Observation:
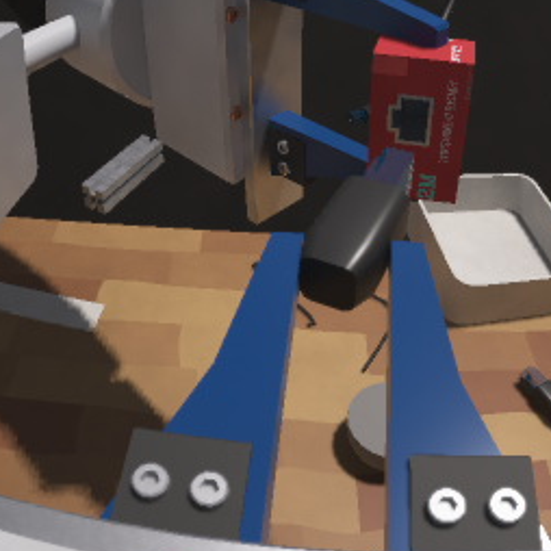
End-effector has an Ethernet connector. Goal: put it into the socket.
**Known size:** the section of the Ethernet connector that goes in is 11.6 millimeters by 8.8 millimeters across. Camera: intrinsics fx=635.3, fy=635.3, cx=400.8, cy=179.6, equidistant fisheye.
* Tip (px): (398, 171)
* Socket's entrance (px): (413, 120)
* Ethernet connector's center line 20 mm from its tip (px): (367, 221)
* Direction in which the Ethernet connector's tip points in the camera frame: [0.31, -0.51, 0.81]
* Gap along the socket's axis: 24.0 mm
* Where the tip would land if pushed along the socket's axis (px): (408, 123)
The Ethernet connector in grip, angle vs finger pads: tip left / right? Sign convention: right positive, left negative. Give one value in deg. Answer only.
18.7
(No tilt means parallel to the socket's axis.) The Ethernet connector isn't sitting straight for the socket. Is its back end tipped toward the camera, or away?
Away
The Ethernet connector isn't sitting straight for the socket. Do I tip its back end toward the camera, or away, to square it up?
Toward
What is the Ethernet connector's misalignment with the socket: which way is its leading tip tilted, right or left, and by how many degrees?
Right, 11.7 degrees
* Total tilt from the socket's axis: 11.9 deg
